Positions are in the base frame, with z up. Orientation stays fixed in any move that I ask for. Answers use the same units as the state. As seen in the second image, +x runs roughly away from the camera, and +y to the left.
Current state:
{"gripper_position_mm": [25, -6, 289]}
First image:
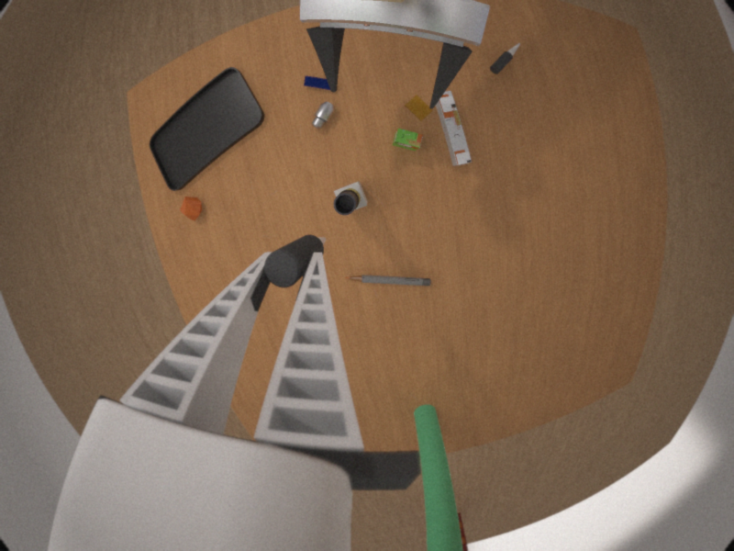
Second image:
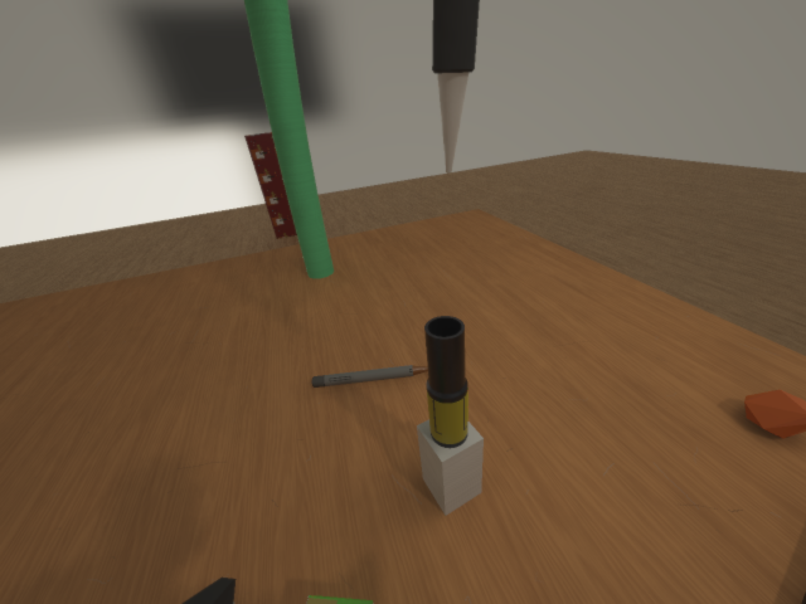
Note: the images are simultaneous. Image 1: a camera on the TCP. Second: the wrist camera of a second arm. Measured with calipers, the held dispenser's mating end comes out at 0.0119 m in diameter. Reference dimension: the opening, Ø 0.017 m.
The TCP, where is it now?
[25, -6, 289]

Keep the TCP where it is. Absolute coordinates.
[25, -6, 289]
